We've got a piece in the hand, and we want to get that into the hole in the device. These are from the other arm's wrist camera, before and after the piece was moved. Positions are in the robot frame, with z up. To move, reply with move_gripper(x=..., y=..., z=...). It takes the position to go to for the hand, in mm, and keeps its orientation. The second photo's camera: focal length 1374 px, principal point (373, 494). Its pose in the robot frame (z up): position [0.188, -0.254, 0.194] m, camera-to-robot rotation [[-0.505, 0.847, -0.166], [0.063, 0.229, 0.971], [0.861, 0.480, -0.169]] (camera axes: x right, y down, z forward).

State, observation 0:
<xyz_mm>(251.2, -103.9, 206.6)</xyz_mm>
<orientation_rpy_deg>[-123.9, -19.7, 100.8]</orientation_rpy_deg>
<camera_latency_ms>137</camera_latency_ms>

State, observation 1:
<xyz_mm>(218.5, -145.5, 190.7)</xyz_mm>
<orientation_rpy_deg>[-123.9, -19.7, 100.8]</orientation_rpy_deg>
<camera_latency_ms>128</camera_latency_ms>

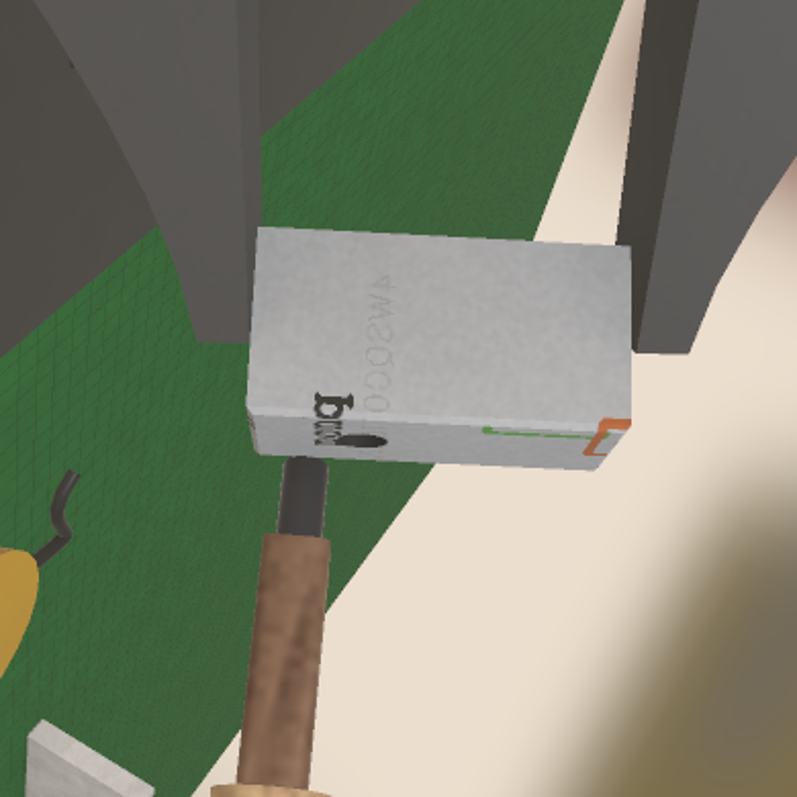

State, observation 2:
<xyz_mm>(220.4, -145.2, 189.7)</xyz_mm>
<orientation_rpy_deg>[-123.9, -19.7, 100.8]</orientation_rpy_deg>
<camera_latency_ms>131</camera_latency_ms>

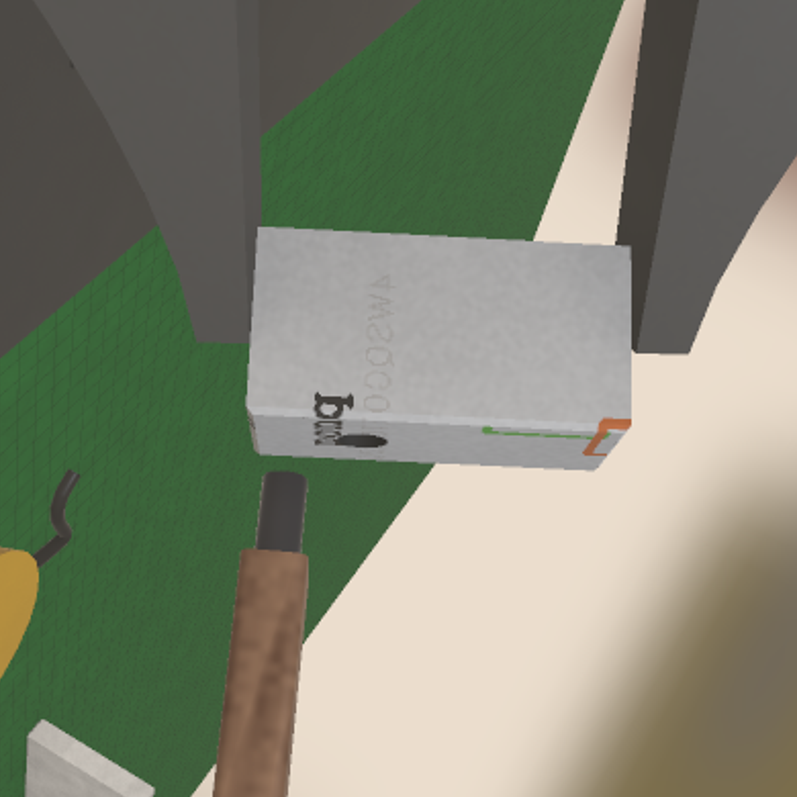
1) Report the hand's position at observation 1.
(218.5, -145.5, 190.7)
